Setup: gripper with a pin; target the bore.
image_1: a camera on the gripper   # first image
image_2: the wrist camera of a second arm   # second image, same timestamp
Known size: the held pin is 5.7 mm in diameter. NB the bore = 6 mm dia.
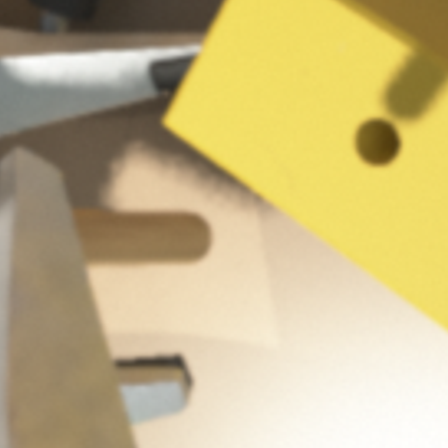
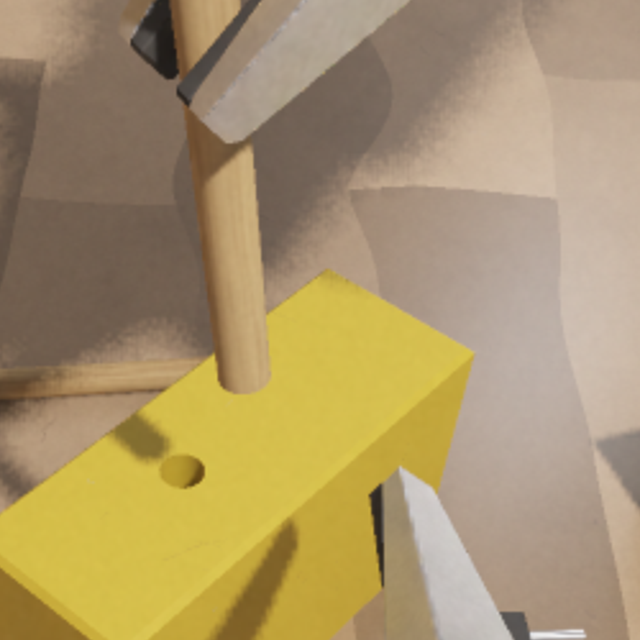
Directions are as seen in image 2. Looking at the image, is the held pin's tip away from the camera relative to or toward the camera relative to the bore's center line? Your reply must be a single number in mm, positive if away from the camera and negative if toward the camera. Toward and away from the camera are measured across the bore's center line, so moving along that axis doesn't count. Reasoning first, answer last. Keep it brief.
Image 2: tip at [244, 376], bore at [182, 471]
Image 1: tip at [189, 237], bore at [377, 142]
Let g be the gap along the axis, d the offset away from image 2's camera, and s the offset to the right in image 2
s ≈ 6.9 mm
In image 2 it looks 10.2 mm out along the axis: 0.67 g + 0.74 d - 0.02 s = 10.2
In image 1 it looks 21.7 mm out along the axis: 0.43 g - 0.9 d + 0.07 s = 21.7
Solving: g = 27.1 mm, d = -10.6 mm
Final answer: -10.6
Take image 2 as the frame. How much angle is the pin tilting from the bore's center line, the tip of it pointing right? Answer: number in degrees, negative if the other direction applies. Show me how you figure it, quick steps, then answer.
Tip at [244, 376]
30 mm back along its center line: [217, 119]
If it were straight, that would be at [261, 125]
The difference has a component of 43.9 px left
At about 11.33 px/mm, that's 43.9 / 11.33 = 3.9 mm
Its tail end leans asin(3.9 / 30) = 7° that way, so its tip points right
Final answer: +7
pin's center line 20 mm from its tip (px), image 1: [88, 238]
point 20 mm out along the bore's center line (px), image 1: [297, 158]
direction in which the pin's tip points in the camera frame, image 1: [0.61, 0.07, 0.79]
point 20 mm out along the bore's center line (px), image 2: [183, 356]
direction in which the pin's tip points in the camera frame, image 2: [0.10, 0.63, 0.77]
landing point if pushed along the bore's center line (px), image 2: [233, 536]
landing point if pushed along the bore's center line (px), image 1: [305, 207]
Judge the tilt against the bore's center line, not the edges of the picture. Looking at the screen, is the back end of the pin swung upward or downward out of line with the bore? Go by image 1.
upward
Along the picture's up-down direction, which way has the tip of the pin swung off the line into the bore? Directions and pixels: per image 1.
Downward
